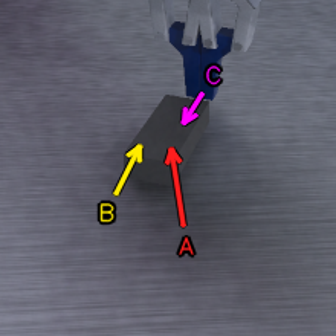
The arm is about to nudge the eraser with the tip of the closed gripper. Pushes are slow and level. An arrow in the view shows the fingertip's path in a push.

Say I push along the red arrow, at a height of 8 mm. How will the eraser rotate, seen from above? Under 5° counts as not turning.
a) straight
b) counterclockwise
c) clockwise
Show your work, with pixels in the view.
The push goes from (183, 225) to (171, 149).
In the view, it goes mostly up.
The center of mass is at (169, 137).
The push's line passes through the center of mass.
Pushing up, through the center of mass, slides it with almost no turn.
Answer: a
